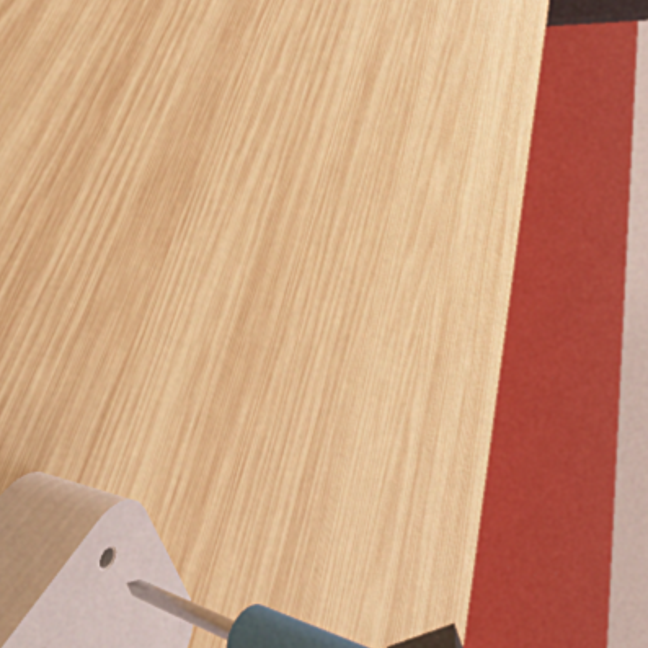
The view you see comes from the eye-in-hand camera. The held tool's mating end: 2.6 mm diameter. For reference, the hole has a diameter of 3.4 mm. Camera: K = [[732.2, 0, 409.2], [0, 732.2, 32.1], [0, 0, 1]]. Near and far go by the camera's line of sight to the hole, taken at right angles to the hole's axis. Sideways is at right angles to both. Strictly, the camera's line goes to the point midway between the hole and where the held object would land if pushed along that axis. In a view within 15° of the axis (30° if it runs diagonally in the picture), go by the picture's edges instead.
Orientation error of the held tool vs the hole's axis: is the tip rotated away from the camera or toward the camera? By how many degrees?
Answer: away, 19°
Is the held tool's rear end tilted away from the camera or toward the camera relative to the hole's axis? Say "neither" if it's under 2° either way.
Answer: toward
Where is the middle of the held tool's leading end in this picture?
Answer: (127,583)
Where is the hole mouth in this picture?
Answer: (107,558)
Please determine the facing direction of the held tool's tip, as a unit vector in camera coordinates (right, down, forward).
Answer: [-0.73, 0.26, 0.63]
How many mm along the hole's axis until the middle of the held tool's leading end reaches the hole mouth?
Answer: 6 mm
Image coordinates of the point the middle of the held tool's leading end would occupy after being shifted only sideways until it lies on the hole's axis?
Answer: (131,567)
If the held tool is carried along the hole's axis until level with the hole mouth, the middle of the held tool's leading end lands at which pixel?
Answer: (103,574)
